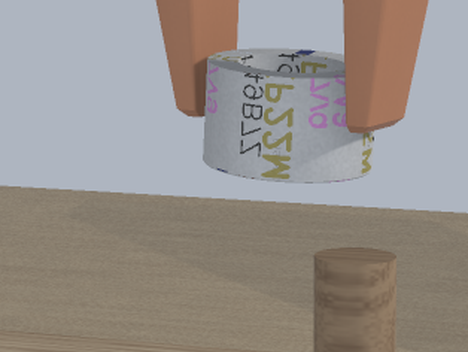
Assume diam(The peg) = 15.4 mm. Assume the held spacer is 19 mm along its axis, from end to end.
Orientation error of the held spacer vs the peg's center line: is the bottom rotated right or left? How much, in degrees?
3° left
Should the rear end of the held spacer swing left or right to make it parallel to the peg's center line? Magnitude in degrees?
3° left
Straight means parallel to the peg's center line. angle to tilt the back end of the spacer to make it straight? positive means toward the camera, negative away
-2°
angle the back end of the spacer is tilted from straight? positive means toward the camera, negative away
+2°
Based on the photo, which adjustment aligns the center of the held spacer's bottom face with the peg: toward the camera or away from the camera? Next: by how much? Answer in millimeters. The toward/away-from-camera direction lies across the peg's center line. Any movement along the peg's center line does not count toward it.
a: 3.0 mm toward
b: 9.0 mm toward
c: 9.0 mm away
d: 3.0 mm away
c
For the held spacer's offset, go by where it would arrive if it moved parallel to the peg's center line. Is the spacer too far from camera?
No
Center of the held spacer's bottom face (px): [287, 164]
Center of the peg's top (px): [355, 255]
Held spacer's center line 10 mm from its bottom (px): [289, 111]
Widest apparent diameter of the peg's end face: 82 px
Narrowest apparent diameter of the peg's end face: 17 px
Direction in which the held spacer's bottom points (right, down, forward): [-0.03, 0.99, 0.16]
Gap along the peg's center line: 18.8 mm
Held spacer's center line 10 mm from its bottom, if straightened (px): [287, 111]
